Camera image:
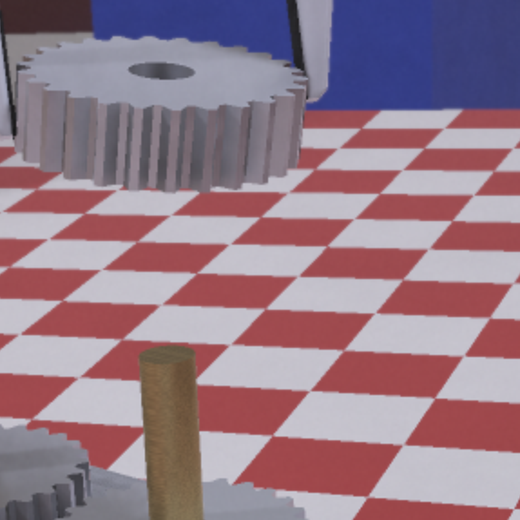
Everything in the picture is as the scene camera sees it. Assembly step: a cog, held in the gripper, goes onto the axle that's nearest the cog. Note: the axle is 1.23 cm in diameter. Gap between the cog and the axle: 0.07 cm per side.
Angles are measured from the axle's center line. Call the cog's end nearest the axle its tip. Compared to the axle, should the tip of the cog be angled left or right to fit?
Right.

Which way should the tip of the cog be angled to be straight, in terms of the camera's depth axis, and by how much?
Toward the camera, 3°

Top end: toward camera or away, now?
toward
